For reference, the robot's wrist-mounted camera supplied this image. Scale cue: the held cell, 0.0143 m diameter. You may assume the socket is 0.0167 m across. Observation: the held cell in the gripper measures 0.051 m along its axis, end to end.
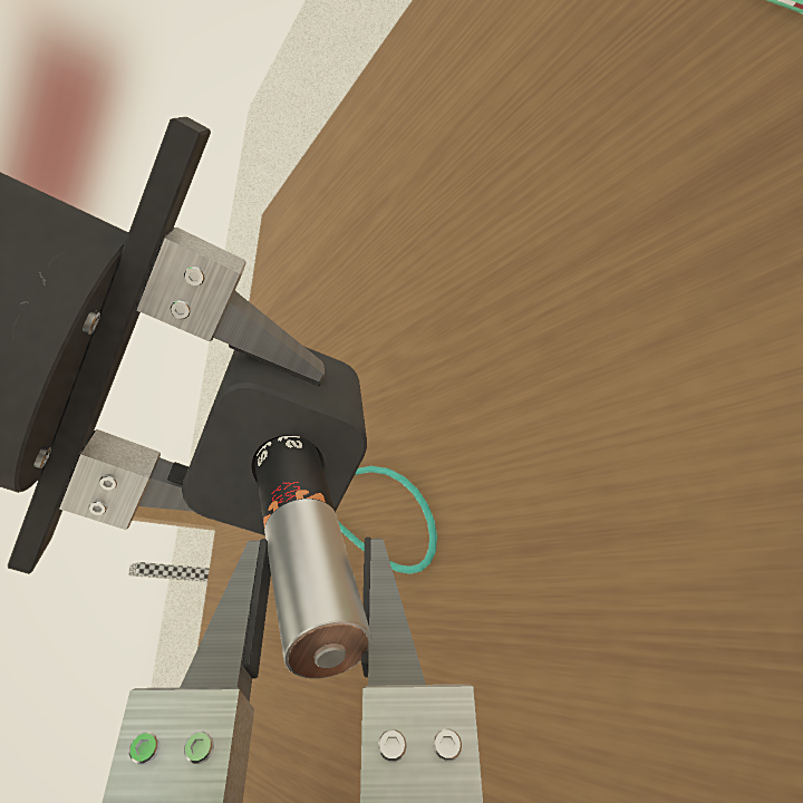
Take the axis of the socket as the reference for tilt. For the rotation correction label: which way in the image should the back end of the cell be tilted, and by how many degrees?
Left, 11°
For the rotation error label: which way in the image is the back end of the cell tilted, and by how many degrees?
Right, 11°
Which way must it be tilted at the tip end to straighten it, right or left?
right
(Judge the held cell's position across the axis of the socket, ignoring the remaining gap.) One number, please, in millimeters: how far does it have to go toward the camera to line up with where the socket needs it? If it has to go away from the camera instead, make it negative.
-2.7 mm
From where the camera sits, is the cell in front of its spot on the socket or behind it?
in front
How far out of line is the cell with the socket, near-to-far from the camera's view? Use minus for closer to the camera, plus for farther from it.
-2.7 mm
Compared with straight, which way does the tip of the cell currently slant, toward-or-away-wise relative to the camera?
Toward the camera
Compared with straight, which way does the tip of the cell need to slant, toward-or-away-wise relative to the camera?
Away from the camera
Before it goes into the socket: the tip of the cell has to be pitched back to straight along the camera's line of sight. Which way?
Away from the lens
